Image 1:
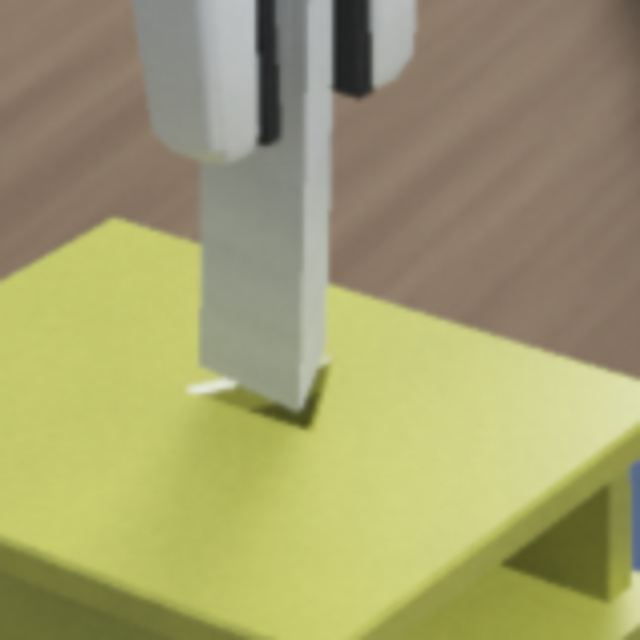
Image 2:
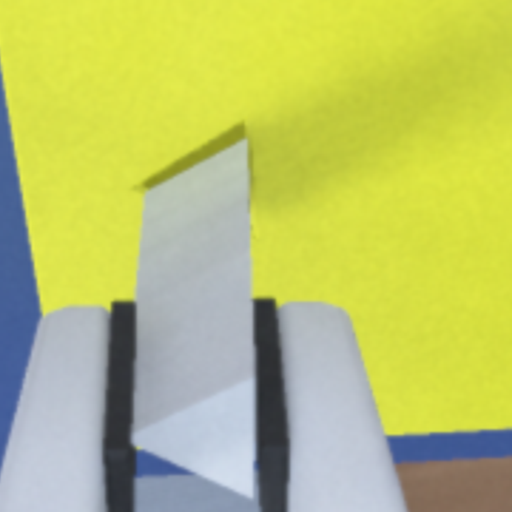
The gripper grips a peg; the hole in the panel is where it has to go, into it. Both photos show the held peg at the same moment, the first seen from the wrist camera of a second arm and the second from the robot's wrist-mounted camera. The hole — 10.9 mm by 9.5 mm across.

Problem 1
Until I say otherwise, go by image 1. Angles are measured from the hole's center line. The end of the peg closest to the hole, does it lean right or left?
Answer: It leans left.
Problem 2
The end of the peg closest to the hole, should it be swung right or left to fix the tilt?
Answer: It should be swung right.
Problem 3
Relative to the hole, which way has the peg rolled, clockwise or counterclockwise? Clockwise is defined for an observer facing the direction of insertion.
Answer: Clockwise
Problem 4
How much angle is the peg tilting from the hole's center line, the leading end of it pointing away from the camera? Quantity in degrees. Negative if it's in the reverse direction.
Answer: +1
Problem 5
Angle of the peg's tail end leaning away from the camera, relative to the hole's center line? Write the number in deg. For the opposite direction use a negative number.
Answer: -1
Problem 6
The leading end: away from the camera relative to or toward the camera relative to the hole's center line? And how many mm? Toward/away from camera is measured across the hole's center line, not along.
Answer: Away, 0.1 mm
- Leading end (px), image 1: (274, 375)
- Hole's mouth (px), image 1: (277, 391)
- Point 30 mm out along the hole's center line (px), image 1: (256, 25)
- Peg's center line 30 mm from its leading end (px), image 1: (281, 10)
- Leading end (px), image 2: (212, 192)
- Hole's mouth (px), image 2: (212, 182)
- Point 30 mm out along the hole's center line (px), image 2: (220, 403)
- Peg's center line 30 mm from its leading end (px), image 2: (210, 396)
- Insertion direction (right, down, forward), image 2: [0.03, -0.61, 0.79]
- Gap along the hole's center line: 1.3 mm
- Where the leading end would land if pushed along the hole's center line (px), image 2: (212, 183)
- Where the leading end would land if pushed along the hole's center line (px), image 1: (275, 390)
